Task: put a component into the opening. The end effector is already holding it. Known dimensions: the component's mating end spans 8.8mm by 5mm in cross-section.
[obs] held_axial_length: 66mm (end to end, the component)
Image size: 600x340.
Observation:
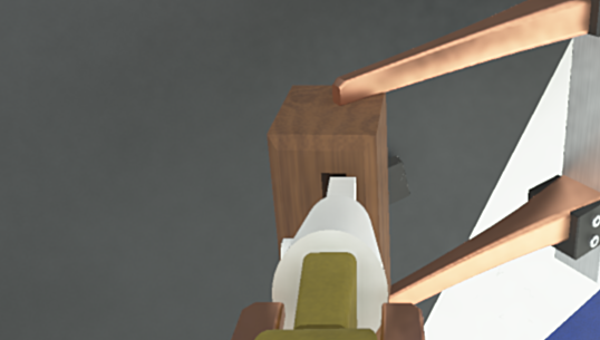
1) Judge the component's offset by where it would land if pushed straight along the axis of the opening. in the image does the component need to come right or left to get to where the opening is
left
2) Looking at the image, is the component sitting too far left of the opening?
No
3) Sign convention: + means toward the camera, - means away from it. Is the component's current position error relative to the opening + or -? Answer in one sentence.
The error is +.
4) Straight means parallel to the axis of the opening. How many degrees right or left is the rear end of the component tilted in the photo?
2.3° right.
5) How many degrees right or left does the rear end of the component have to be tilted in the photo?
2.3° left.
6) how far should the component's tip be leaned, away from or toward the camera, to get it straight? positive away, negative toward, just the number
-10.5°
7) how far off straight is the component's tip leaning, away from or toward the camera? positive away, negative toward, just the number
+10.5°
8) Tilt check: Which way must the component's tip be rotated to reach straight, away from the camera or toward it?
The tip must be rotated 10.5° toward the camera.
